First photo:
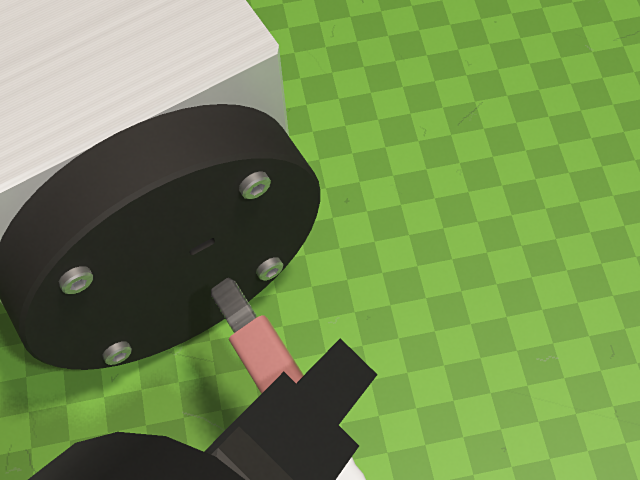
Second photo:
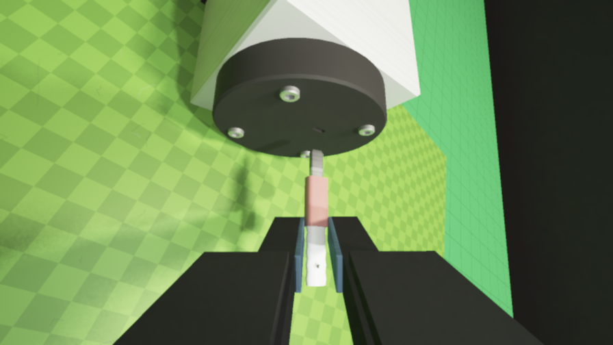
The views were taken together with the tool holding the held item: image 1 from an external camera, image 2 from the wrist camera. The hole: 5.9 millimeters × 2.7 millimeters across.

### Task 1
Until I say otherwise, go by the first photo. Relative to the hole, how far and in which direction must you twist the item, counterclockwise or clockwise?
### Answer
Twist it 15° clockwise.
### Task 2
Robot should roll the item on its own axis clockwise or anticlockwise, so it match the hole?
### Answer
clockwise
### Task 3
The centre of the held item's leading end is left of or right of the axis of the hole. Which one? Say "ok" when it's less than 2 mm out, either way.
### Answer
ok
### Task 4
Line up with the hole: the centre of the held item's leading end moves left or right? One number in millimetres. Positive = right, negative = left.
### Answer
0.9
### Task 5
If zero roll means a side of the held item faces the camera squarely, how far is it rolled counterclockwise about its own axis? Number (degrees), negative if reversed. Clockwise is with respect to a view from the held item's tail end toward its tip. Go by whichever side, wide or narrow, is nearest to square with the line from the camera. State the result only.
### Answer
8
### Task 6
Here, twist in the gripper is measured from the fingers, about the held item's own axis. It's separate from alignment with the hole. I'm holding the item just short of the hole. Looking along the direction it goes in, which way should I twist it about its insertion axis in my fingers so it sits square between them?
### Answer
Counterclockwise
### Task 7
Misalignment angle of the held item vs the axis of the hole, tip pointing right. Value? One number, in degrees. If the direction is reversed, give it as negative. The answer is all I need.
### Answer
0
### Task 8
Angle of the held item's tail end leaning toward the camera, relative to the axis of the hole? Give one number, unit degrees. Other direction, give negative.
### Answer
0
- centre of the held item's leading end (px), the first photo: (220,284)
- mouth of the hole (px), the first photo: (202,246)
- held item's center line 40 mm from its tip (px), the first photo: (320,445)
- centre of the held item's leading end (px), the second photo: (316,150)
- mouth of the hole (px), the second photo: (319,130)
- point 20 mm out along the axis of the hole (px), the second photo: (319,175)
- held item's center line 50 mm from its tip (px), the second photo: (315,281)
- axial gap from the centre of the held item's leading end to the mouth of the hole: 9.4 mm
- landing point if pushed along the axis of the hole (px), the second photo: (316,130)
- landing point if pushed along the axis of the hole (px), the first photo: (199,250)
